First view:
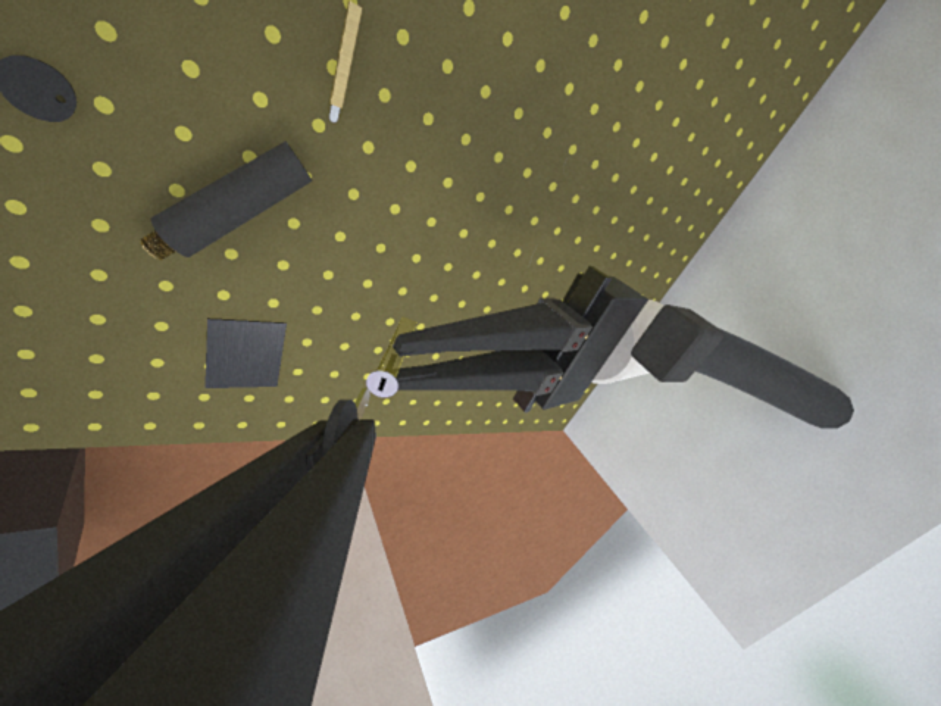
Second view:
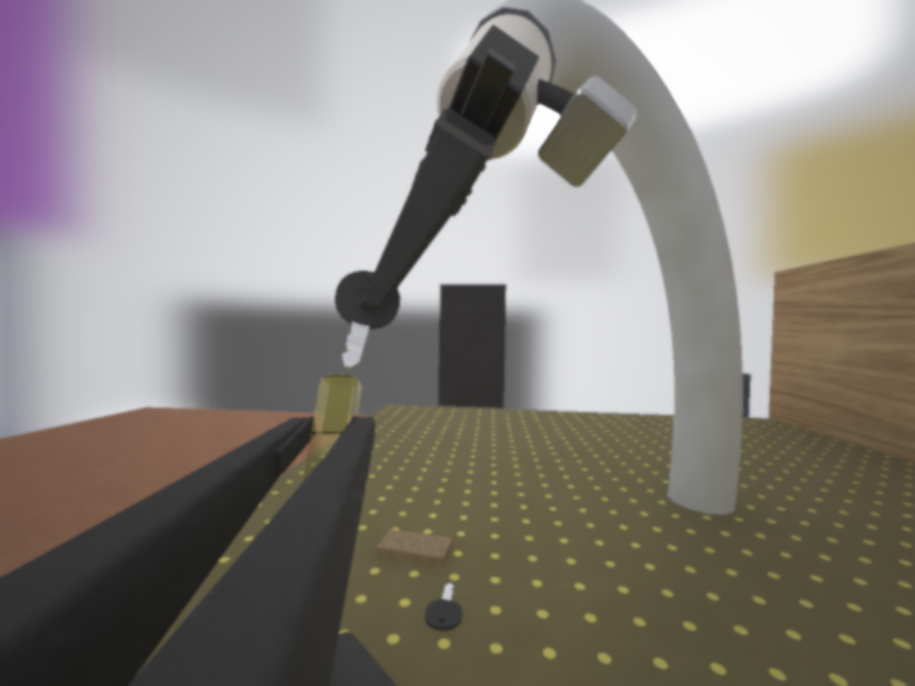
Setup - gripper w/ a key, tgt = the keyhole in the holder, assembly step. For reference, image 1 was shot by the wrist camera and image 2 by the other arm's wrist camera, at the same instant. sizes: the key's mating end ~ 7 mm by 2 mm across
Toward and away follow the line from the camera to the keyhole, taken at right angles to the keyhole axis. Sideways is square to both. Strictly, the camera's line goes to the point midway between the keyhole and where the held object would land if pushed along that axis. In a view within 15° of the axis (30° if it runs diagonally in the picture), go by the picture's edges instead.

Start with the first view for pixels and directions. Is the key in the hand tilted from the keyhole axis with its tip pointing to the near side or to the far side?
Far side
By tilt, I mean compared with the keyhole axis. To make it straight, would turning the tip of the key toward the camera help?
Yes
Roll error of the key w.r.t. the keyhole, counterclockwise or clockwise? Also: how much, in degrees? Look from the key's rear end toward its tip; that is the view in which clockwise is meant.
Counterclockwise, 18.9 deg
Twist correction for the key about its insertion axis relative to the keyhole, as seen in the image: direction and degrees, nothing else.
clockwise 18.9°
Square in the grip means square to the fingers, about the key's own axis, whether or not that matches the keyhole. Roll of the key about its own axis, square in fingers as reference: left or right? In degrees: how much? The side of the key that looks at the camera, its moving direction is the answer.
Right, 3.5 deg
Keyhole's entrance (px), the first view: [382, 384]
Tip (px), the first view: [367, 392]
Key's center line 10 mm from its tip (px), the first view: [360, 405]
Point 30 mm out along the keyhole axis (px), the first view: [360, 434]
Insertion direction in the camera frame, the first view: [0.06, -0.51, 0.86]
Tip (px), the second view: [347, 367]
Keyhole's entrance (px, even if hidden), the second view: [341, 381]
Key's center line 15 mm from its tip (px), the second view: [357, 333]
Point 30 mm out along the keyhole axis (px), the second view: [352, 312]
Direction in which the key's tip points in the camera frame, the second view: [-0.13, 0.87, -0.48]
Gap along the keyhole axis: 8 mm
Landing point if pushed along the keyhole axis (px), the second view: [344, 385]
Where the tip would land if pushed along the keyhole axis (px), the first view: [372, 381]
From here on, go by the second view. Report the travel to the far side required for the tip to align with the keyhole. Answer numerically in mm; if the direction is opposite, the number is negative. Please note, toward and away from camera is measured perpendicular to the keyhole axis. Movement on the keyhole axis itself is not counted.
-4
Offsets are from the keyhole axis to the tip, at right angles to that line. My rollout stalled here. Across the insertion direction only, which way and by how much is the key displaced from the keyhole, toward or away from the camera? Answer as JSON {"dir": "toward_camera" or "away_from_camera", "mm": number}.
{"dir": "away_from_camera", "mm": 4}
